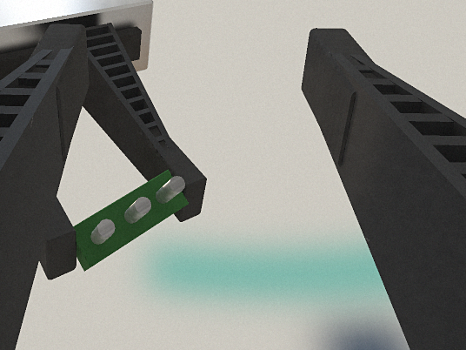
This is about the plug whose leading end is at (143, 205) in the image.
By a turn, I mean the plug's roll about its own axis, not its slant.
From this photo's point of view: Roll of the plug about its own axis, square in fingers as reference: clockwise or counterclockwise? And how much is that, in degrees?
counterclockwise, 9 degrees
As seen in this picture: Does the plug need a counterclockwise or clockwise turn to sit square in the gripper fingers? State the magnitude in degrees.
clockwise, 9 degrees
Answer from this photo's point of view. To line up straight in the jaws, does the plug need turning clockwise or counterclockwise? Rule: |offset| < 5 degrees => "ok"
clockwise
